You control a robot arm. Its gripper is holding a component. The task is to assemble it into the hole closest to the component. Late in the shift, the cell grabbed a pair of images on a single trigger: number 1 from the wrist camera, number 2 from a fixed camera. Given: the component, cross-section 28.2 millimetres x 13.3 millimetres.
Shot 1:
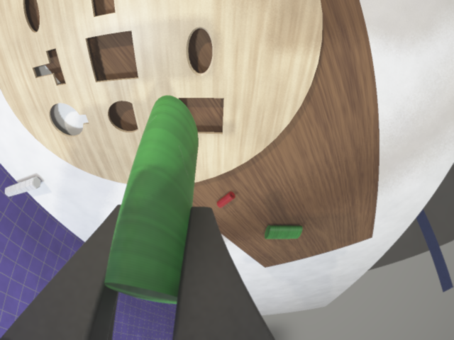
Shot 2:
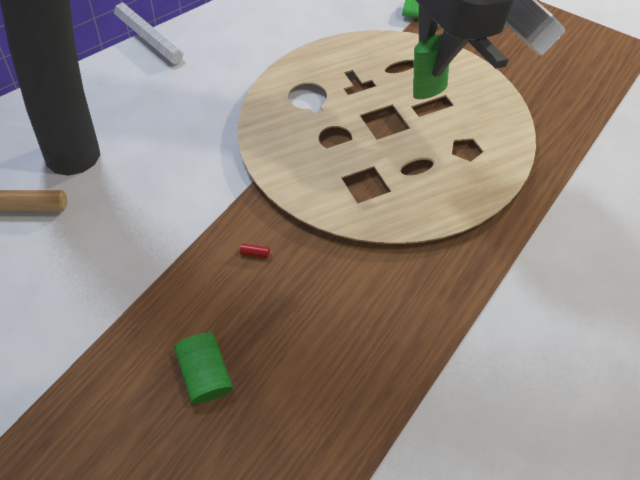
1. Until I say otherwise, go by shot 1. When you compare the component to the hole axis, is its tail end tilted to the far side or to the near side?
Far side
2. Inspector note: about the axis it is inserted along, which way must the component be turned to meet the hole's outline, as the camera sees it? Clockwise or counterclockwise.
clockwise
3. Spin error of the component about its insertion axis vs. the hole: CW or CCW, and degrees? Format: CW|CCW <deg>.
CCW 2.5
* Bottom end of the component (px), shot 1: (175,135)
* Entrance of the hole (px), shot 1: (200,52)
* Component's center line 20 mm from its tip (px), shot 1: (163,195)
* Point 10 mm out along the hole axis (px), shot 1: (198,57)
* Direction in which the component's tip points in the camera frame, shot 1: [0.00, -0.79, 0.61]
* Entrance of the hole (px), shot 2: (417,166)
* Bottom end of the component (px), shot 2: (430,90)
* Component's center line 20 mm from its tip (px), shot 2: (431,69)
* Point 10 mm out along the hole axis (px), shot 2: (418,157)
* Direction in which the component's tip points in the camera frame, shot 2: [0.08, 0.57, 0.82]
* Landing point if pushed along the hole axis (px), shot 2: (418,166)
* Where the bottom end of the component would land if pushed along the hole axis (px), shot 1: (200,50)
